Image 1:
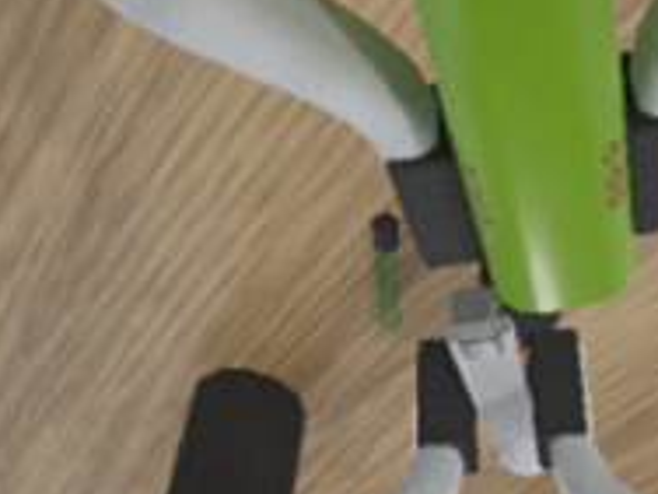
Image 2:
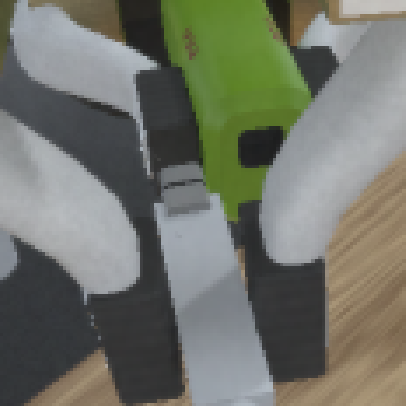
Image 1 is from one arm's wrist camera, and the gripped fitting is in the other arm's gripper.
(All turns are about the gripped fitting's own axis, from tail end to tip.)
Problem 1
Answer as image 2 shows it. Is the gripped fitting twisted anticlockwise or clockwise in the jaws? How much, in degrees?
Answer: 2.2 degrees clockwise
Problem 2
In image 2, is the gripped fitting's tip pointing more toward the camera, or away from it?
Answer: away
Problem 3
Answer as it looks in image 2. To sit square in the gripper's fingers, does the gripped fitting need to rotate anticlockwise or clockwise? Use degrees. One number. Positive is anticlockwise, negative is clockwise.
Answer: 2.2
